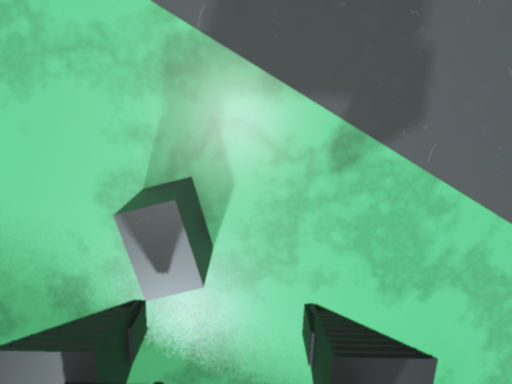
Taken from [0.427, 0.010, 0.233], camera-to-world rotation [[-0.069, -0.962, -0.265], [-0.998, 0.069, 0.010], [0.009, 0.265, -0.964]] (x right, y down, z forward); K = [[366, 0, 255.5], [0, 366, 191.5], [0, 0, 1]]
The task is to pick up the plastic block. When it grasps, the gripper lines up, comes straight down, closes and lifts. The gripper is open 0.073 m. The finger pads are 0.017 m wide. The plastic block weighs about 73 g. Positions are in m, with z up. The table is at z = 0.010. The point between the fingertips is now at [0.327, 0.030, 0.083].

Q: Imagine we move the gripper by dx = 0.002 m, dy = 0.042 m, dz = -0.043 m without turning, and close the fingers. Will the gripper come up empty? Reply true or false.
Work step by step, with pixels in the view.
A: Open fingertips: [95, 274] and [221, 277]
Their height above the table: 0.030 m
Way in: clear.
The fingers overlap it by 0.021 m from their tips.
Width at the pads: 0.032 m
Once gripped, the pads press on it head-on.
Weight: about 73 g
Center of mass: [170, 233], 0.023 m horizontally from the middle of where it's gripped
The pads can hold that.
Answer: false

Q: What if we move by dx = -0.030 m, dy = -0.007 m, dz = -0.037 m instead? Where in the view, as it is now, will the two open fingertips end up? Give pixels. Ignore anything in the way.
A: [184, 321] and [308, 323]

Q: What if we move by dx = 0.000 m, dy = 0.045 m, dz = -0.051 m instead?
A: [95, 270] and [216, 272]
